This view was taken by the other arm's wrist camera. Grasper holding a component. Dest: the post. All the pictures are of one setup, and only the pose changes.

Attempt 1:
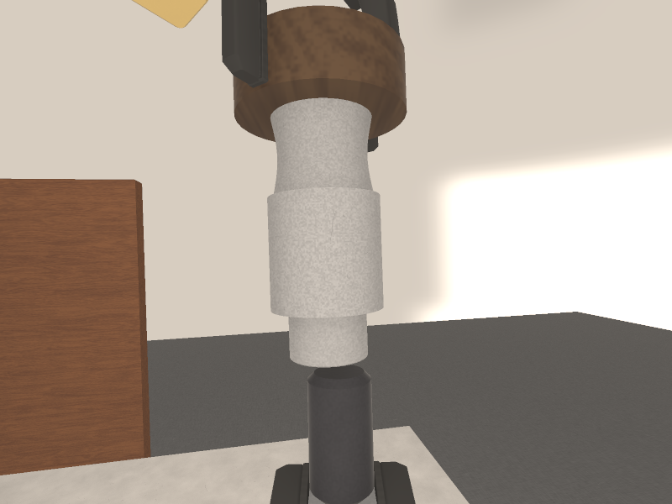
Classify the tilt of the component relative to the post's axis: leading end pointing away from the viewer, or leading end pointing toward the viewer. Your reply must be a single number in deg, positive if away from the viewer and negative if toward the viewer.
2.3
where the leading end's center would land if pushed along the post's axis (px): (329, 369)

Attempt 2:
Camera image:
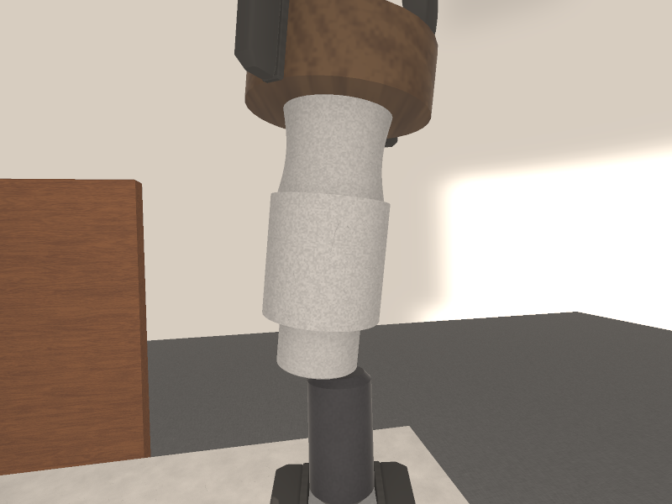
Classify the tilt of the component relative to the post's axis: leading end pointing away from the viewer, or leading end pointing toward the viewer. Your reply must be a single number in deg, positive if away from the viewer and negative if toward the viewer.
6.5
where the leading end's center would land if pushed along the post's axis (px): (317, 372)

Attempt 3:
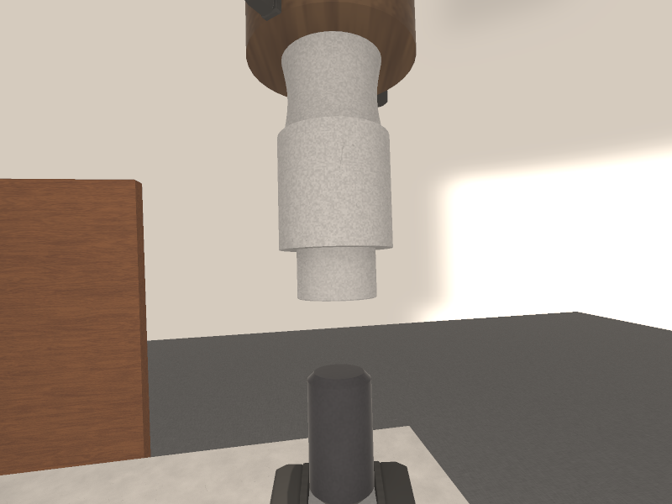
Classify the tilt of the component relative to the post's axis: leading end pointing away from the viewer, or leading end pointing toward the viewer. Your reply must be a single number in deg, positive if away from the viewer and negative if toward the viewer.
0.0
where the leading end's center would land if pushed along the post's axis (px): (339, 371)

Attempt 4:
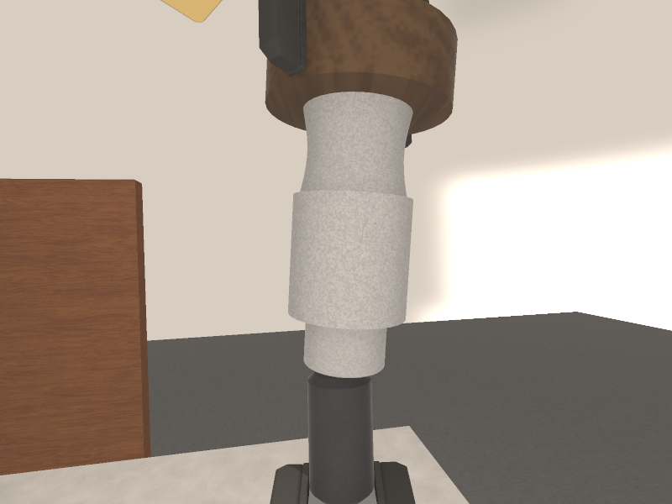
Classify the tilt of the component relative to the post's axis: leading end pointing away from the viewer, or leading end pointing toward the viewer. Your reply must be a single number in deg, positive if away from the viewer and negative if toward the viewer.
5.8
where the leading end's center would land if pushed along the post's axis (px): (344, 372)

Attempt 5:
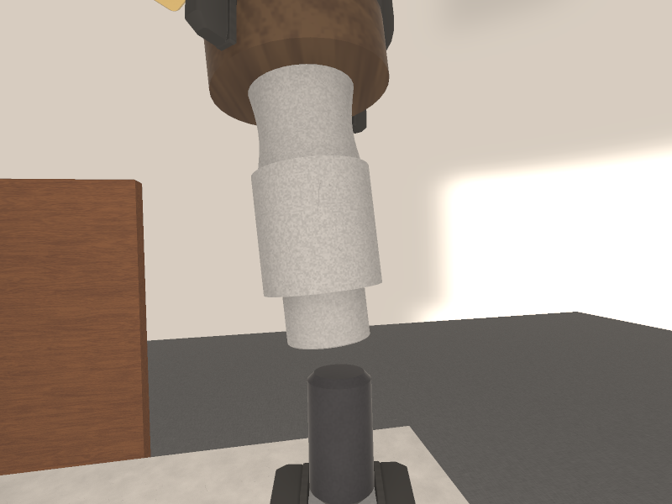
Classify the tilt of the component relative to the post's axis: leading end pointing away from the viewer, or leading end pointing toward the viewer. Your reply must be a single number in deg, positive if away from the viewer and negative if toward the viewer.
1.0
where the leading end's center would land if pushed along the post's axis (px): (329, 375)

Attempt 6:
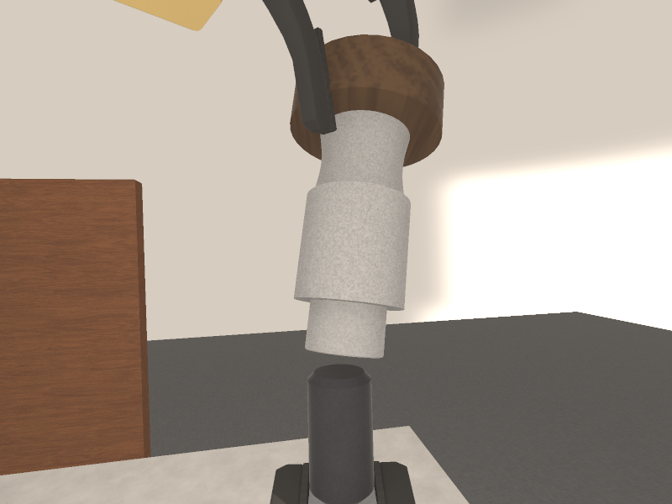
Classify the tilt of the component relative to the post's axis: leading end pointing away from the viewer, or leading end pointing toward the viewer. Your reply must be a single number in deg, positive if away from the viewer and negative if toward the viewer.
-9.6
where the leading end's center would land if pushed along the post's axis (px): (344, 369)

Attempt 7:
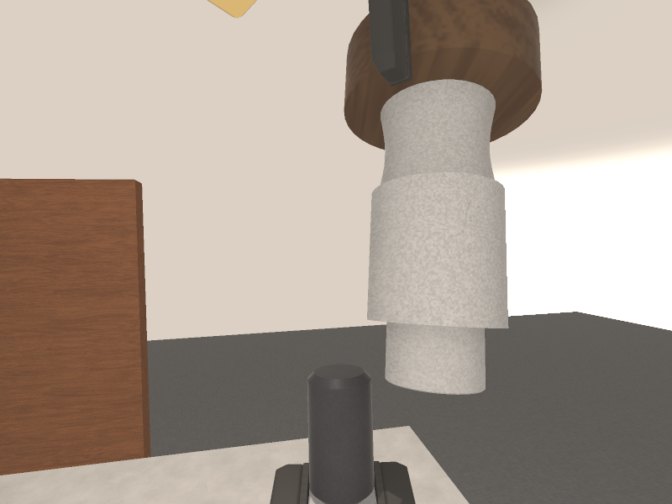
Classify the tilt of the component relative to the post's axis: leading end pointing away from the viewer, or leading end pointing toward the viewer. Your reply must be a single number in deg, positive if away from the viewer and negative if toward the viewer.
-7.1
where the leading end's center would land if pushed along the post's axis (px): (433, 389)

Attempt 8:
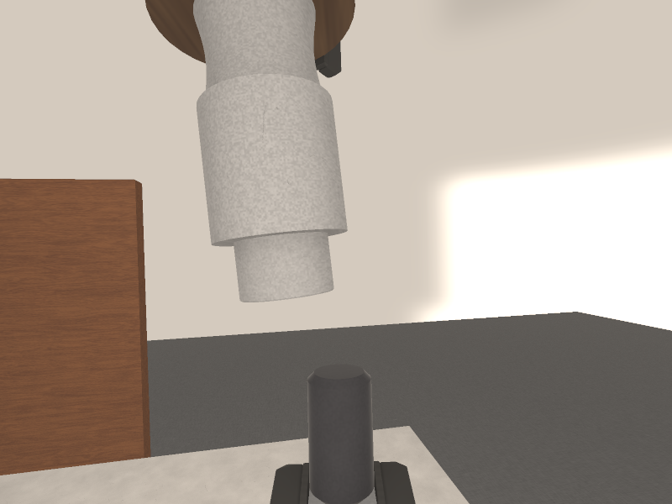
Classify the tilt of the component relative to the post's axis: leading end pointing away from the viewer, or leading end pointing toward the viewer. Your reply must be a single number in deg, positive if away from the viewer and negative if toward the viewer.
1.0
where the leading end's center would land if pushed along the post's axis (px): (289, 391)
